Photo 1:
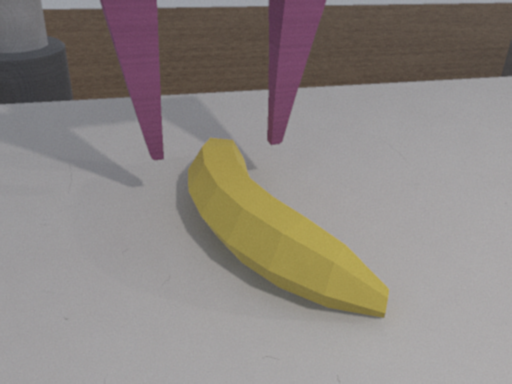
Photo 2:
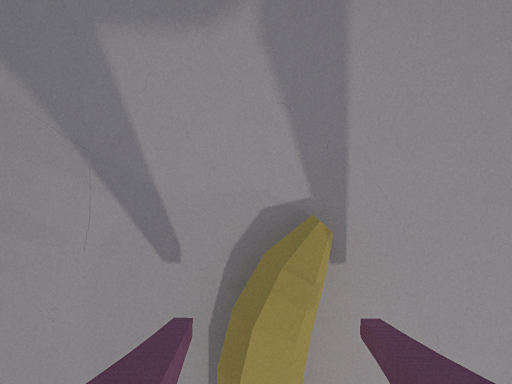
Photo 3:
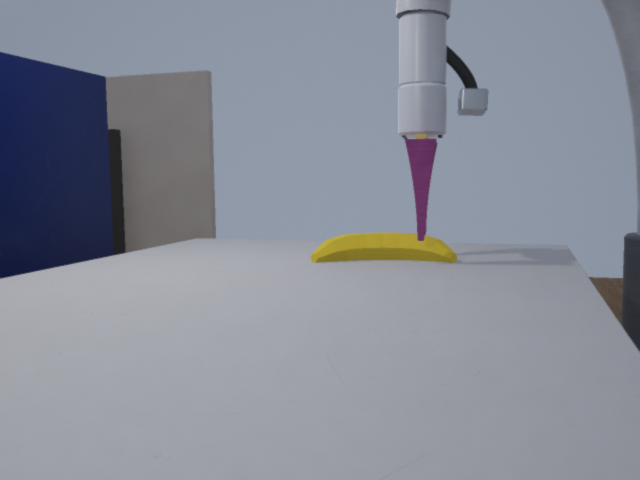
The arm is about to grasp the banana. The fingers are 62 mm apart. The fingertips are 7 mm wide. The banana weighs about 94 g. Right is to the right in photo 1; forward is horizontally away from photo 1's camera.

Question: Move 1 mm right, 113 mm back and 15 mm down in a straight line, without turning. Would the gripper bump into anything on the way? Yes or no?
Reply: Yes
